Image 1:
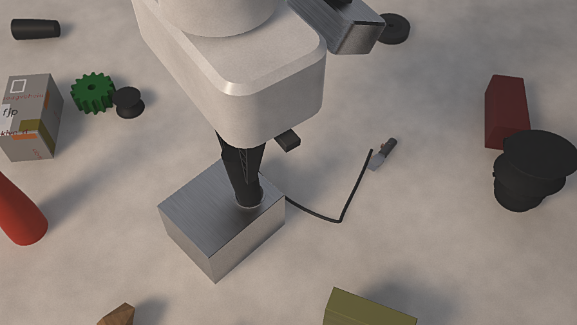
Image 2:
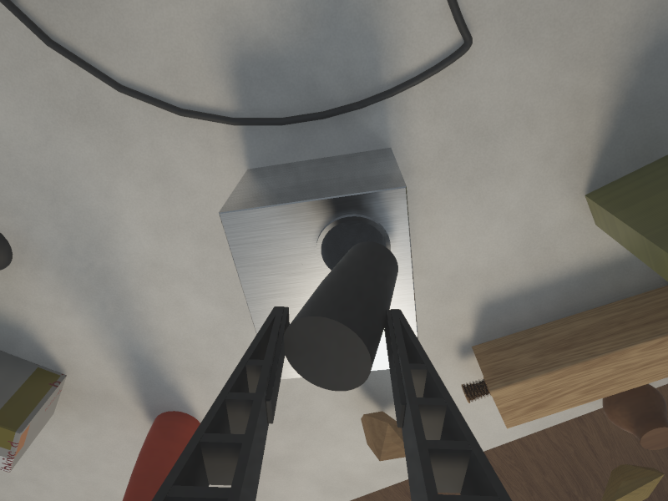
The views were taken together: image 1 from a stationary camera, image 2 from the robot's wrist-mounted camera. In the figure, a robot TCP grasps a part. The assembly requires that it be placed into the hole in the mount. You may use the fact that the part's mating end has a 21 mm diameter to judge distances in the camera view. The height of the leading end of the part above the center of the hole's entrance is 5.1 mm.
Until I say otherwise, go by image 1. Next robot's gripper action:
Tilt the part's back end 8° right and 16° closer to the camera, pivoting on its tip. Move the part 6.4 mm farther from the camera. Then push it straight in.
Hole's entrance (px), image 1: (249, 193)
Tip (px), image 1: (249, 197)
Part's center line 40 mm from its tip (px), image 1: (237, 156)
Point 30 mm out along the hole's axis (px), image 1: (247, 171)
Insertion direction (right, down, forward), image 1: [-0.01, 0.58, 0.82]
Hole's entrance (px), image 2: (353, 250)
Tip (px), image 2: (371, 265)
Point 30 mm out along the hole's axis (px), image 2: (356, 304)
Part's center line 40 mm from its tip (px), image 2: (330, 345)
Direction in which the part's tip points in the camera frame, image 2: [0.33, -0.44, 0.83]
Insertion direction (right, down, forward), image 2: [0.03, -0.47, 0.88]
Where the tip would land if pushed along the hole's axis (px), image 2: (370, 258)
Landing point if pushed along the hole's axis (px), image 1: (250, 200)
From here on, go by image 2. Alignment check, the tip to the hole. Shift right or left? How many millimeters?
Left, 5.4 mm
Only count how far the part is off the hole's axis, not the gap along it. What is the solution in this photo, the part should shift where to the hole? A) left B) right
A
